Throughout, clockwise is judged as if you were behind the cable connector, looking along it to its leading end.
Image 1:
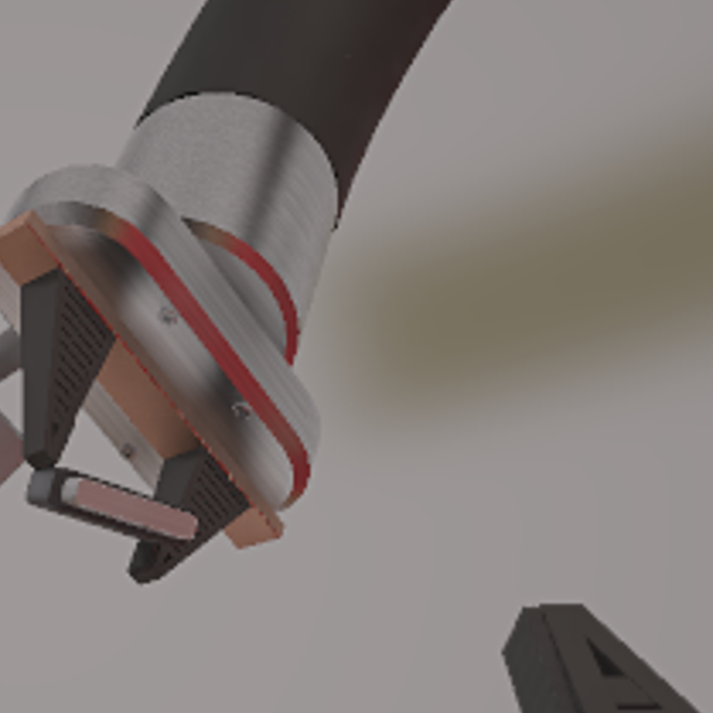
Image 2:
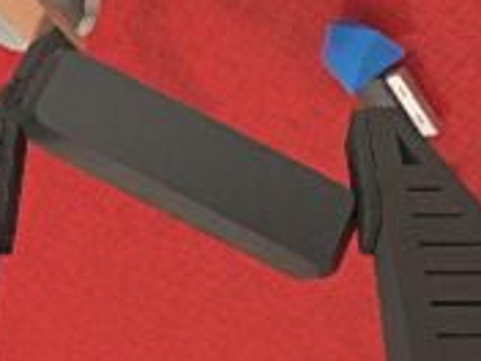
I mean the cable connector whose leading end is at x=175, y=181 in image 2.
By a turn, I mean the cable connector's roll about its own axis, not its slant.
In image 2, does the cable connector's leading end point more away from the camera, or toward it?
Away
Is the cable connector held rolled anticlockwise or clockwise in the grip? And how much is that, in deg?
Clockwise, 26°
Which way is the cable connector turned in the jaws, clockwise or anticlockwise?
Clockwise
